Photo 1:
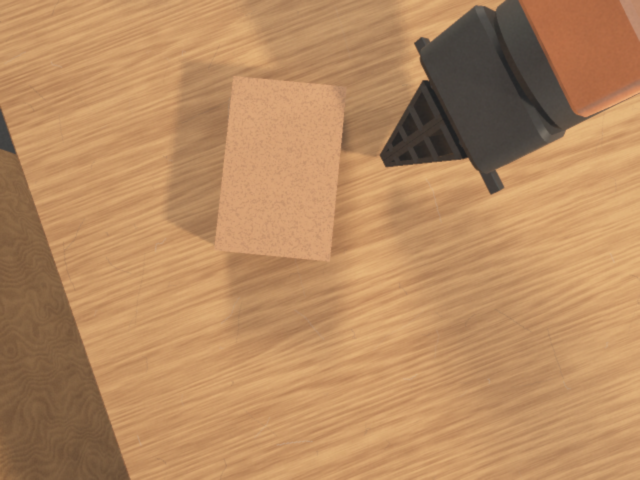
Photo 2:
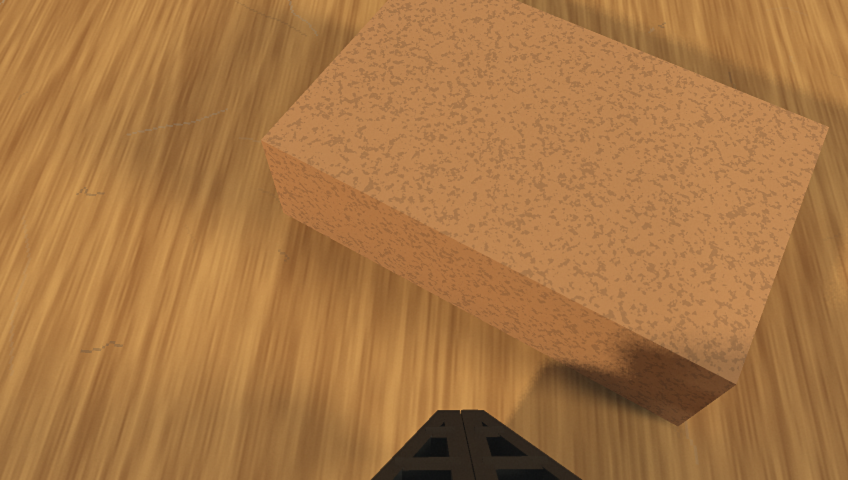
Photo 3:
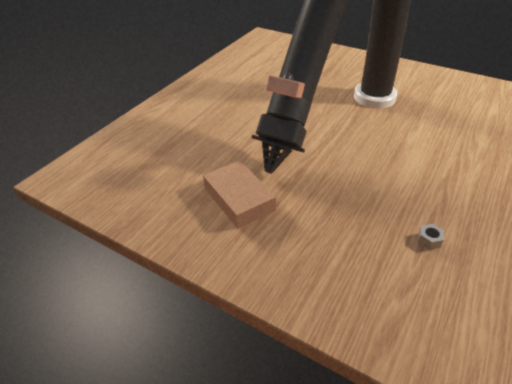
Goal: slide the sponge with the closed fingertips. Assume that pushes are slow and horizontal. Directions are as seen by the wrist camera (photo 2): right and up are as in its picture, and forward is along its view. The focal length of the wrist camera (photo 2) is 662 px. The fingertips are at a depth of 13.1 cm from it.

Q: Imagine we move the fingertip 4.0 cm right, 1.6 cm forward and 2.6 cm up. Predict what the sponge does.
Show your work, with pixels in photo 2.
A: The push goes from (459, 444) to (637, 303).
In photo 2, it goes mostly right.
The center of mass is at (538, 172).
The push's line passes below the center of mass.
Pushing right, below the center of mass, turns it counterclockwise.
Answer: It slides, and turns counterclockwise by about 15° (seen from above).
